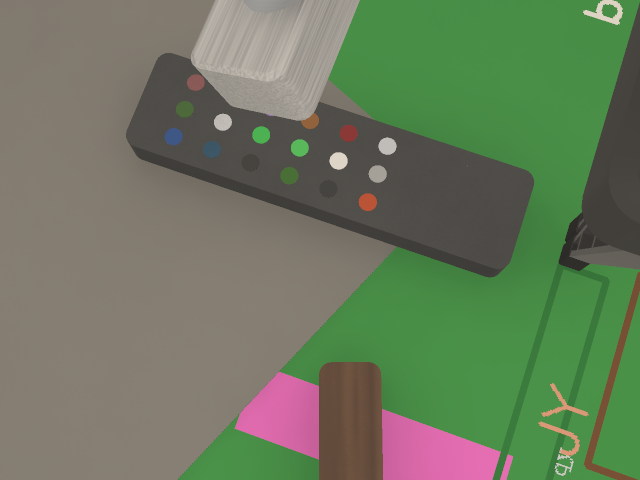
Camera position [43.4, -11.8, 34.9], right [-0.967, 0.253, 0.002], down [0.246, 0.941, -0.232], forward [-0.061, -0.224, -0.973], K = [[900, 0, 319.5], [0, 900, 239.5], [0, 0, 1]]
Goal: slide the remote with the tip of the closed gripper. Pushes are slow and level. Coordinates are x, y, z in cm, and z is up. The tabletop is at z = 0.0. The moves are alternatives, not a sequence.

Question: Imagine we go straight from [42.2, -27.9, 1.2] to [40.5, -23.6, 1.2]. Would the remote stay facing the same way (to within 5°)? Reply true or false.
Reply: false

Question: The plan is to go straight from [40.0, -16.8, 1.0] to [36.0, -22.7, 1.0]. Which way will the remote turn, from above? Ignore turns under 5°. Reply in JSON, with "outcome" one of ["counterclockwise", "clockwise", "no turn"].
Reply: {"outcome": "counterclockwise"}

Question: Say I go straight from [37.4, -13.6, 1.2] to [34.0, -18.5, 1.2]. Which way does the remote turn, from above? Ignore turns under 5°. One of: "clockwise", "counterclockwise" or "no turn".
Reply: counterclockwise

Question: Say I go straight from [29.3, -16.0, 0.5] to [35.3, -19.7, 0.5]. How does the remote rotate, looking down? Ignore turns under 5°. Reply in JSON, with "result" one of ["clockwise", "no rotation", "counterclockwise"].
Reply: {"result": "no rotation"}

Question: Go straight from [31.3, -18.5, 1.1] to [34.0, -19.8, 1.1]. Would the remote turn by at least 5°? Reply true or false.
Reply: false
